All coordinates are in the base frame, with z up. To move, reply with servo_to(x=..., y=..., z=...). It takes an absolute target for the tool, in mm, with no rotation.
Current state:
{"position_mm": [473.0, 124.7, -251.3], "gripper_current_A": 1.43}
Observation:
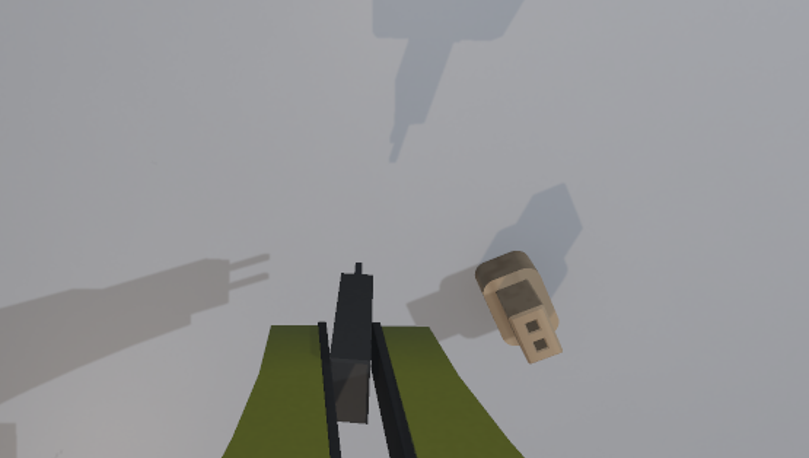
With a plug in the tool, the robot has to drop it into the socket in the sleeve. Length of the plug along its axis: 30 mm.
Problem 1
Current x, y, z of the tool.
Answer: [473.0, 124.7, -251.3]
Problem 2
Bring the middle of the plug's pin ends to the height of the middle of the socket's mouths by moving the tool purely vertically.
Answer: servo_to(x=473.0, y=124.7, z=-251.6)
